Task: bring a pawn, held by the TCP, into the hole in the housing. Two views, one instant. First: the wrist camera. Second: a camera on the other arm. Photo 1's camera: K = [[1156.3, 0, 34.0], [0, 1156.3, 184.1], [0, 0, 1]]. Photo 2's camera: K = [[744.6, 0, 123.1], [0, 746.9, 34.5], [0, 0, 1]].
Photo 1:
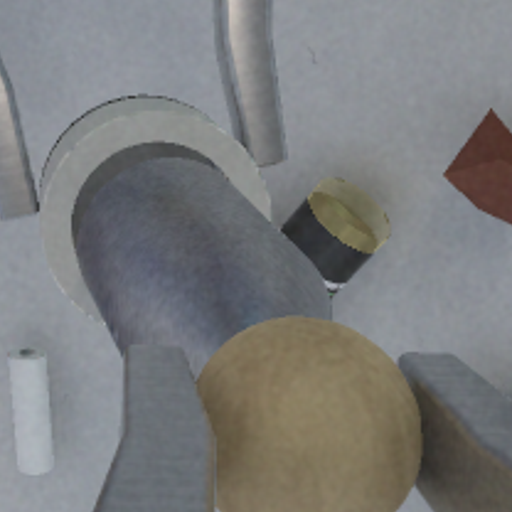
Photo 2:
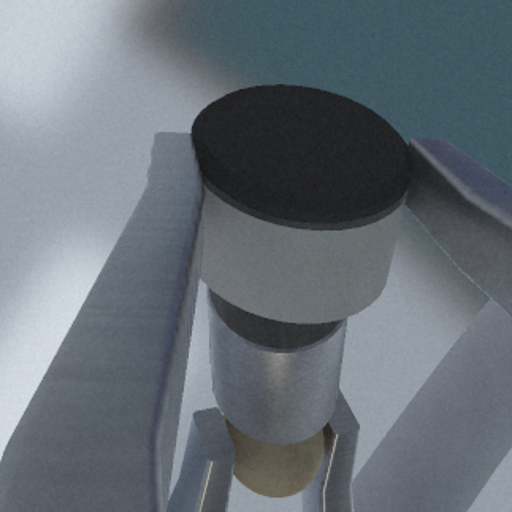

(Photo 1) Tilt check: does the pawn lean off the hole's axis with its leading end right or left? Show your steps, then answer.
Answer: Leading end at (163, 241)
50 mm back along its center line: (283, 406)
If it were straight, that would be at (218, 350)
The difference has a component of 68.6 px right
At about 9.44 px/mm, that's 68.6 / 9.44 = 7.3 mm
Its back end leans asin(7.3 / 50) = 8° that way, so its leading end points left
Answer: left
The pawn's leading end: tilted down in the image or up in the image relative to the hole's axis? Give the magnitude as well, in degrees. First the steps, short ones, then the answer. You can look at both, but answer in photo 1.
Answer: Leading end at (163, 241)
50 mm back along its center line: (283, 406)
If it were straight, that would be at (218, 350)
The difference has a component of 58.5 px down in the image
At about 9.02 px/mm, that's 58.5 / 9.02 = 6.5 mm
Its back end leans asin(6.5 / 50) = 7° that way, so its leading end points up in the image
Answer: up, 7 degrees
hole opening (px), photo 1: (156, 226)
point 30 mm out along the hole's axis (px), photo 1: (181, 276)
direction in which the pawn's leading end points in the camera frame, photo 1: [-0.15, -0.31, 0.94]
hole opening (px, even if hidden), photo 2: (283, 246)
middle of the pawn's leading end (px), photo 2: (276, 286)
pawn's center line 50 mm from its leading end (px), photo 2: (272, 425)
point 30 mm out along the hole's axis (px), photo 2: (266, 363)
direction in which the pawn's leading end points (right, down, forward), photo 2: [-0.10, -0.81, -0.57]
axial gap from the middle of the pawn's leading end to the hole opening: 9.8 mm
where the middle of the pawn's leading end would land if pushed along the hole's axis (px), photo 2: (282, 245)
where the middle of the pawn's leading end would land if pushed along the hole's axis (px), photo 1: (156, 226)
